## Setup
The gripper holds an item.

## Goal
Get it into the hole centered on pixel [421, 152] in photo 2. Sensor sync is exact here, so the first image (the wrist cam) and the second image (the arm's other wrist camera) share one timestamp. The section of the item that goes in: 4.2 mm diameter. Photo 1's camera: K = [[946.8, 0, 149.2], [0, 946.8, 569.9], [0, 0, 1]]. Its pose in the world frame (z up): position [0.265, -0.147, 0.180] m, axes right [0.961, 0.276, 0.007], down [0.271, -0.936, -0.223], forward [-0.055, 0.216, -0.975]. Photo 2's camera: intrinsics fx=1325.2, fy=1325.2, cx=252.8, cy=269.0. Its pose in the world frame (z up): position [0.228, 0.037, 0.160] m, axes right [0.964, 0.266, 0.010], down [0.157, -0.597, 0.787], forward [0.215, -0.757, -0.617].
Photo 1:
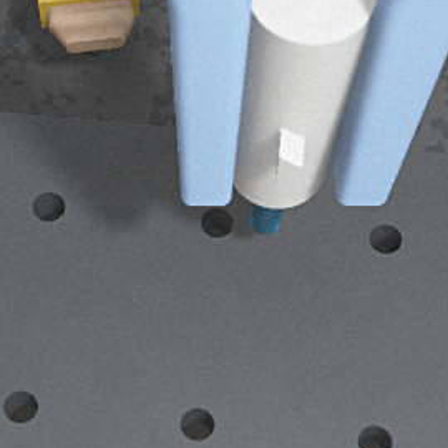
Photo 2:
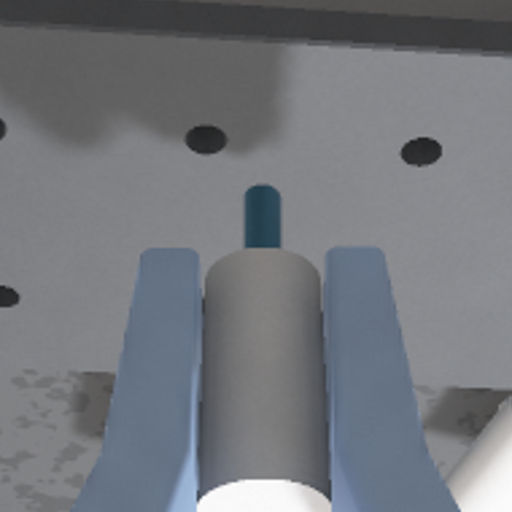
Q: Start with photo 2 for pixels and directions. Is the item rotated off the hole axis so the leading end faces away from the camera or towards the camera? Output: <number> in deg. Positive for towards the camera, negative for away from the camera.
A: -0.1
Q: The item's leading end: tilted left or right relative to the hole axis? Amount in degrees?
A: Right, 0.5 deg
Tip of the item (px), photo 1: (265, 222)
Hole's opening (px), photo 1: (385, 239)
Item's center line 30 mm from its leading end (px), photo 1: (297, 58)
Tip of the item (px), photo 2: (262, 196)
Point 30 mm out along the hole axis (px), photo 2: (448, 373)
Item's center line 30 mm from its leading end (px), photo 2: (263, 428)
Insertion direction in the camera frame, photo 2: [-0.01, -0.79, 0.62]
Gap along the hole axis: 5.5 mm
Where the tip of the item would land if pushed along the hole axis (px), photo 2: (261, 159)
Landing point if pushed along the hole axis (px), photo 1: (260, 244)
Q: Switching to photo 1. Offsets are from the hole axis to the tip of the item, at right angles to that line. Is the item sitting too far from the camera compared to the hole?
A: No
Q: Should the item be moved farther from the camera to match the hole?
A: Yes
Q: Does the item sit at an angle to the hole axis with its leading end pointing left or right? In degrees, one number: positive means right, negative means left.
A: 0.5
